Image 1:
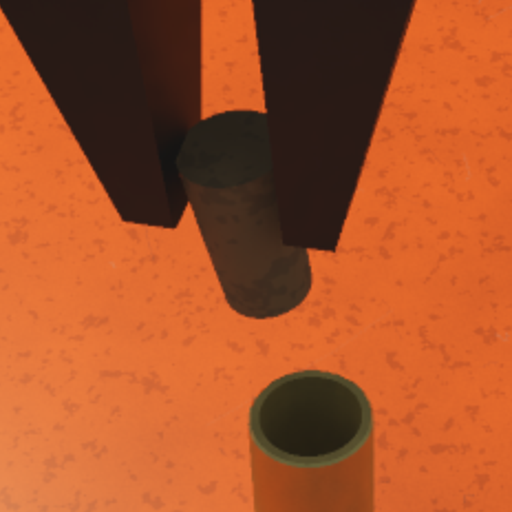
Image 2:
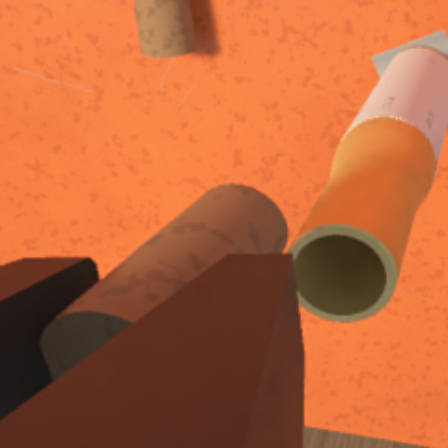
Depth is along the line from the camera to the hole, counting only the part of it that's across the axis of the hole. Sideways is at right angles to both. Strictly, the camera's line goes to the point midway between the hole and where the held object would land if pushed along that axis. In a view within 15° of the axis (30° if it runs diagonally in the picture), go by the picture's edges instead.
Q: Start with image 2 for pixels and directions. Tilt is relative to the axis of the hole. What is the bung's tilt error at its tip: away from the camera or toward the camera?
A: The tip is off by 7.6° toward the camera.

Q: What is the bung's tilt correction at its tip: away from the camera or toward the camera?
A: The tip needs 7.6° away from the camera.

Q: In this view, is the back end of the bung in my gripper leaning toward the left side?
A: Yes

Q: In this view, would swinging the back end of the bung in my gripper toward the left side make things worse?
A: Yes

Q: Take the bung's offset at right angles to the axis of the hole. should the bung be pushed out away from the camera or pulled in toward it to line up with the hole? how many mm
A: pushed out away from the camera, 7.3 mm

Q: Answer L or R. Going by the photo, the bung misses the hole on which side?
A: L
